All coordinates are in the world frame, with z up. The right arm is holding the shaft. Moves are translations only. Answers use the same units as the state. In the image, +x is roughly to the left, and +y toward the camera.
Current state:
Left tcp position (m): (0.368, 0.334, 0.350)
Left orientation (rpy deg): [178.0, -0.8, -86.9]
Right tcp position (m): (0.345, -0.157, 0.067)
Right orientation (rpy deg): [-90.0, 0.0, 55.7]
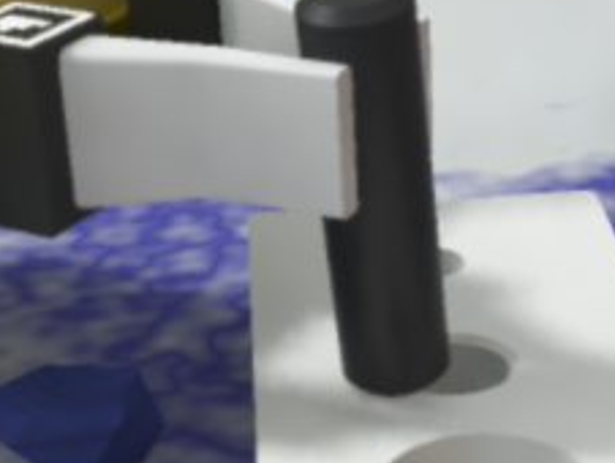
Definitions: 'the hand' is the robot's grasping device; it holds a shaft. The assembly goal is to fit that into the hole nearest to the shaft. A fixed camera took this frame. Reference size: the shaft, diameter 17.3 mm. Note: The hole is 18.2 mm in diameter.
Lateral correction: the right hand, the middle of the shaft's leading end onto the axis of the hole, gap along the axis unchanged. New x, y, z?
(0.336, -0.161, 0.067)
